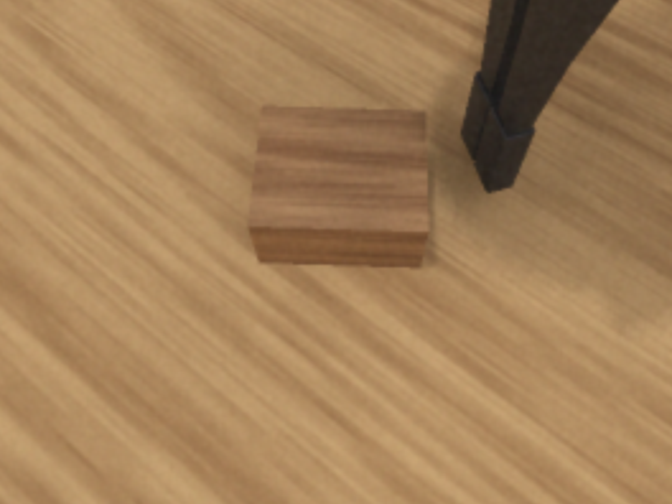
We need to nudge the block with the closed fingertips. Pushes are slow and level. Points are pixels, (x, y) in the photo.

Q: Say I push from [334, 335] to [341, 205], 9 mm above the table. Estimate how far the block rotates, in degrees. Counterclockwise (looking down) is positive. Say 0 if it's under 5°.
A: 0
